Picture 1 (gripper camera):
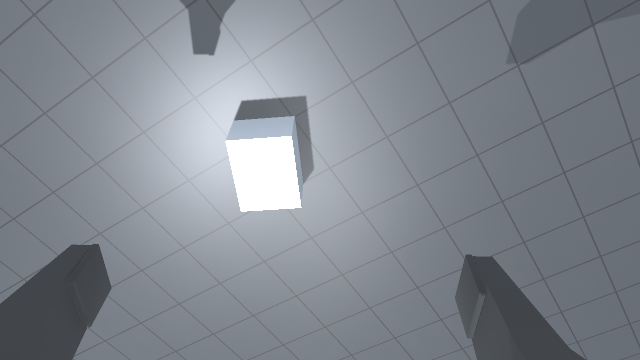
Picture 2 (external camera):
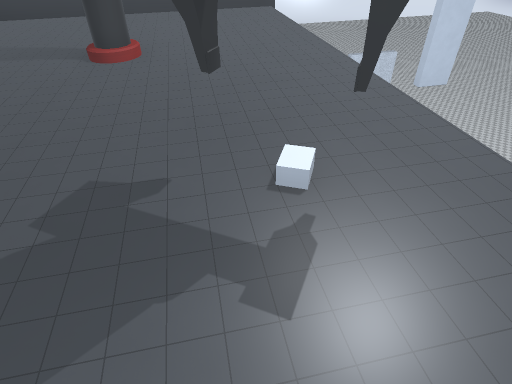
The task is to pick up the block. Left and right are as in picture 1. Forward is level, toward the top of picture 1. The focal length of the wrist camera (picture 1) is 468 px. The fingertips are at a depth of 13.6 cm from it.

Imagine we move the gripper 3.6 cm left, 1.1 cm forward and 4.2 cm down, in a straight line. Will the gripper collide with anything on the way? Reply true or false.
false
